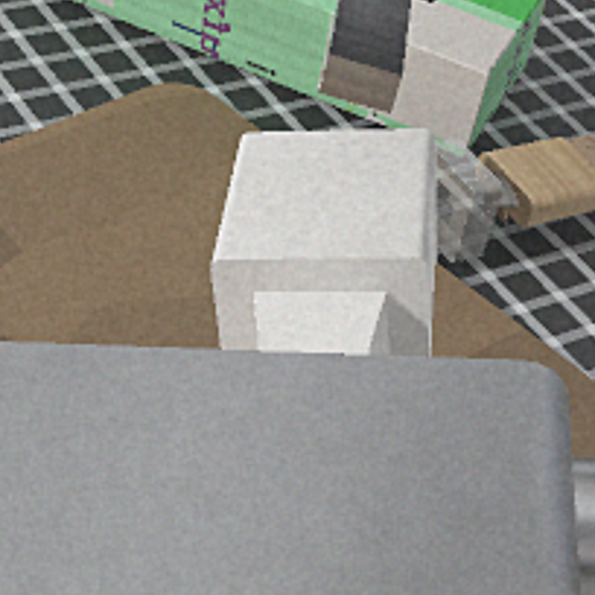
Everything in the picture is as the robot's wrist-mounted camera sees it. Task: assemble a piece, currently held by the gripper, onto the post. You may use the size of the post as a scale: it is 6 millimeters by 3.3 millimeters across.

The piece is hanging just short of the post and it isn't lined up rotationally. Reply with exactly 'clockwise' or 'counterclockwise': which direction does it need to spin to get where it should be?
clockwise
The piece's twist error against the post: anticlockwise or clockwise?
The twist error is anticlockwise.
